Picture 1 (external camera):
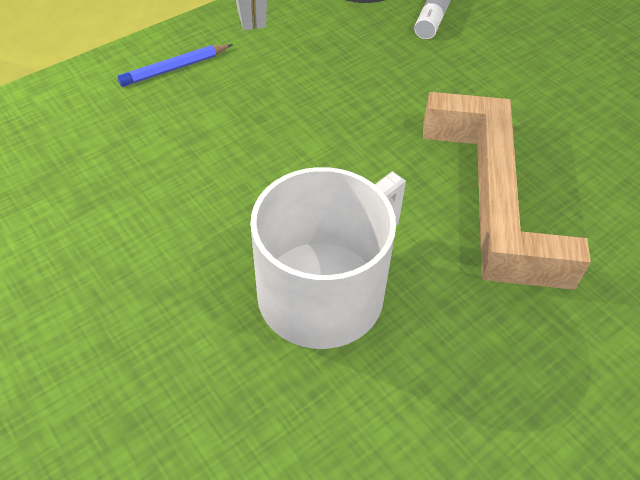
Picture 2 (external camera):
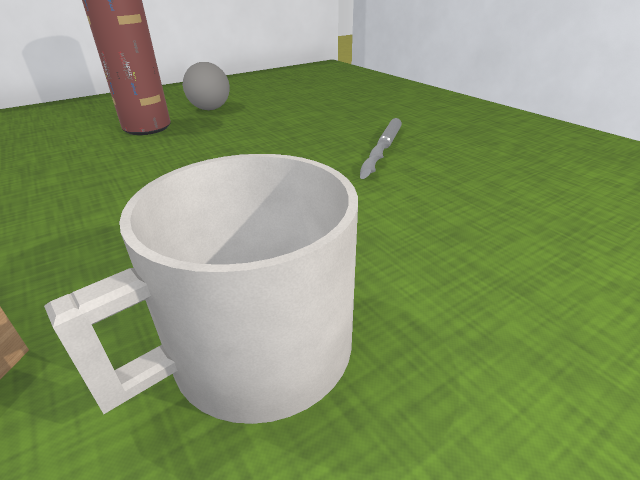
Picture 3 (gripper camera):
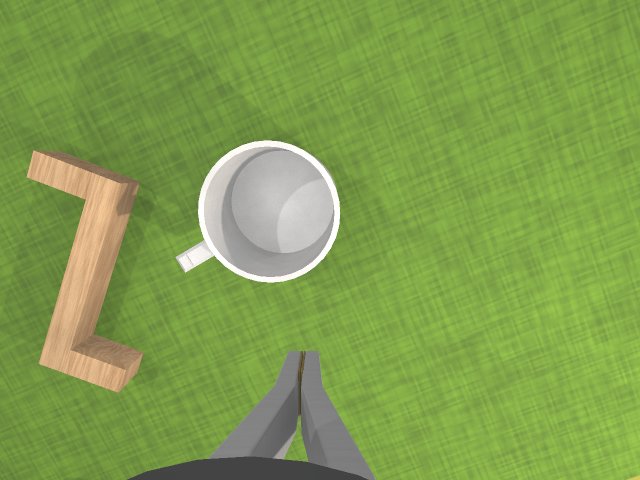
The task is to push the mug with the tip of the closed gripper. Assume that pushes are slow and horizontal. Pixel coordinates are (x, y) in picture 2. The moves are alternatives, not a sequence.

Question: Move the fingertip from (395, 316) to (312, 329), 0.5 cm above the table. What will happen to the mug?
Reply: It slides along with almost no turn.

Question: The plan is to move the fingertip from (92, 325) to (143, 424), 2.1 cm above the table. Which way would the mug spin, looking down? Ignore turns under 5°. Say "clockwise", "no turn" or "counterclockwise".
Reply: counterclockwise

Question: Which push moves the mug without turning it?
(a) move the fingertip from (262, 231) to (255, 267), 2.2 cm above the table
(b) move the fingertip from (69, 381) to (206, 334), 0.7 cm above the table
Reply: (a)
